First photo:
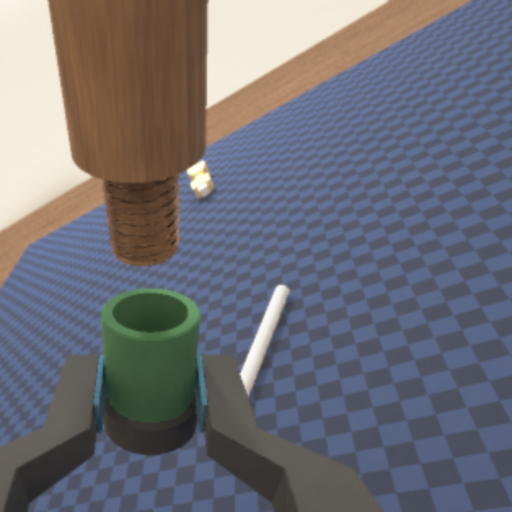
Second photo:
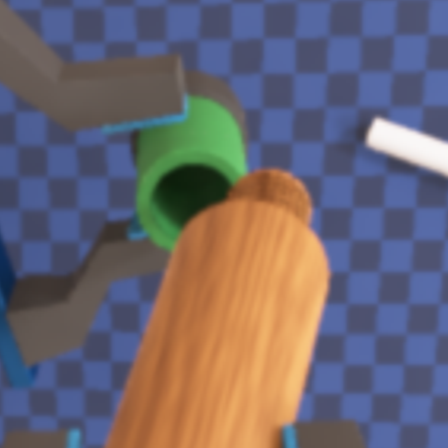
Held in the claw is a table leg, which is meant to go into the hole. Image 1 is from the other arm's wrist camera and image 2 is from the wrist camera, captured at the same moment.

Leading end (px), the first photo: (145, 246)
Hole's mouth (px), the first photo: (150, 311)
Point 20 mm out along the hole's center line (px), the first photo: (150, 220)
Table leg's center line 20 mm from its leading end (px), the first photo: (139, 160)
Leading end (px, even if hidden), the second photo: (268, 209)
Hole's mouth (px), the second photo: (193, 205)
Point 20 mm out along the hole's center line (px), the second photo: (197, 261)
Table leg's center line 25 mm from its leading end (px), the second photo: (246, 283)
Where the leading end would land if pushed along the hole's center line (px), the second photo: (264, 185)
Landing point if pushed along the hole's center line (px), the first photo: (145, 282)
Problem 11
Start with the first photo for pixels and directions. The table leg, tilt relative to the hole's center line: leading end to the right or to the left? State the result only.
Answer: Right
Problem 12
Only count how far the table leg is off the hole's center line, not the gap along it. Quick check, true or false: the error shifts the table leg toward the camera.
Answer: False
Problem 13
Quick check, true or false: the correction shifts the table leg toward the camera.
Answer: True
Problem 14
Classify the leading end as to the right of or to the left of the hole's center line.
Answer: Left
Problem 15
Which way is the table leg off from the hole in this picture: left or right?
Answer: left
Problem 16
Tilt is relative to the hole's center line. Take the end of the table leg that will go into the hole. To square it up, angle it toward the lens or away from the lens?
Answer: Toward the lens
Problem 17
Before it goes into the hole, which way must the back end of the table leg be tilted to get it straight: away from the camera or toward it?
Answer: The back end must be tilted 13° away from the camera.
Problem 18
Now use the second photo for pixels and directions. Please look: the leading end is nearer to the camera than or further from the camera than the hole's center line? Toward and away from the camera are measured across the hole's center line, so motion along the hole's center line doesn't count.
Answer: Nearer
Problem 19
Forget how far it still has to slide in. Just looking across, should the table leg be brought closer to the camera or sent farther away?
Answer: farther away
